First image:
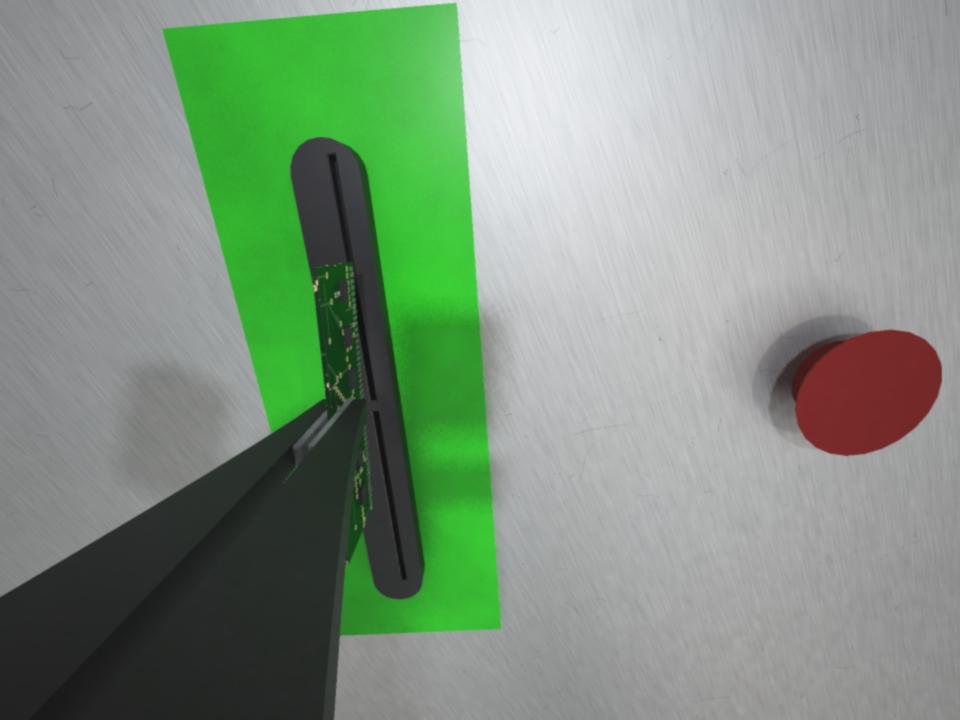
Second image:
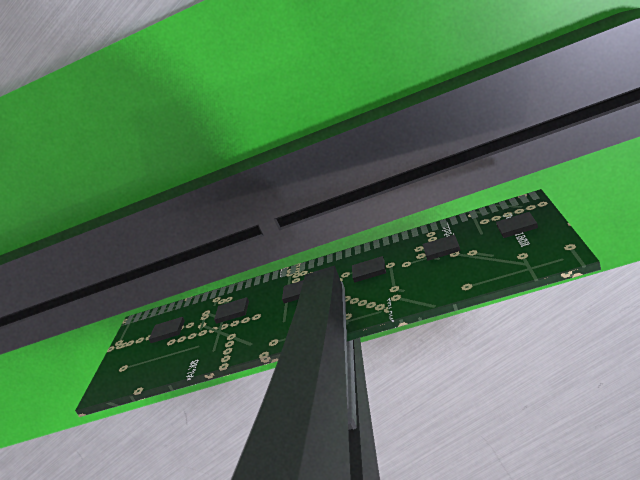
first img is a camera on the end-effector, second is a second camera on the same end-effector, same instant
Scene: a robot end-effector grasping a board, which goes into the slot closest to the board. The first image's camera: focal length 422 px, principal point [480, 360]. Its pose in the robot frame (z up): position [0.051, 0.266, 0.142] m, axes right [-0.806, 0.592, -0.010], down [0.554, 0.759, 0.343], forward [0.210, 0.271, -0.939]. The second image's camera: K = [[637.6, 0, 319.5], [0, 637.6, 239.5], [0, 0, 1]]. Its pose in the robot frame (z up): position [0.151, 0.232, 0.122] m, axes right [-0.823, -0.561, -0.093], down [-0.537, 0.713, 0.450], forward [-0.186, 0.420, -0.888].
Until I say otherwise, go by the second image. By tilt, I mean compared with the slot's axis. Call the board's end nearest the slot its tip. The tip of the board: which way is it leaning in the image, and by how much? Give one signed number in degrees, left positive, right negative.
4°
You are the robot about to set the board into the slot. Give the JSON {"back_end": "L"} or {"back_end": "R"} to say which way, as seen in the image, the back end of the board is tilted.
{"back_end": "R"}
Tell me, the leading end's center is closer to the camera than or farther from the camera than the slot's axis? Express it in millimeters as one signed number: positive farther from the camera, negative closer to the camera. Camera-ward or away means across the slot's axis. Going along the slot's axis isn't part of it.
13.4
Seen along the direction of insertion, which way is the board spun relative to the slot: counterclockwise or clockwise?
It's spun clockwise.
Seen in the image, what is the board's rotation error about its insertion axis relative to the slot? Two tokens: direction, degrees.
clockwise 4
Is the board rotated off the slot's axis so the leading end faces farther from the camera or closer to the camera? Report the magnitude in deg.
farther, 1 degree
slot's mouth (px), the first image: [354, 290]
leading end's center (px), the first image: [361, 393]
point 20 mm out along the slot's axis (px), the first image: [336, 301]
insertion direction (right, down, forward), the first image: [0.01, -0.34, 0.94]
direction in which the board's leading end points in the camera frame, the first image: [0.00, -0.27, 0.96]
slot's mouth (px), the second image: [463, 157]
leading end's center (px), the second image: [323, 259]
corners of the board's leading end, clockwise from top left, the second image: [135, 313], [529, 192], [531, 199], [138, 319]
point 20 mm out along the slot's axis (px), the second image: [475, 192]
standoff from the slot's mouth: 20.9 mm
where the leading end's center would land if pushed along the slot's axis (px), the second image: [330, 217]
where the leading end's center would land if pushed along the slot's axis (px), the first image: [375, 372]
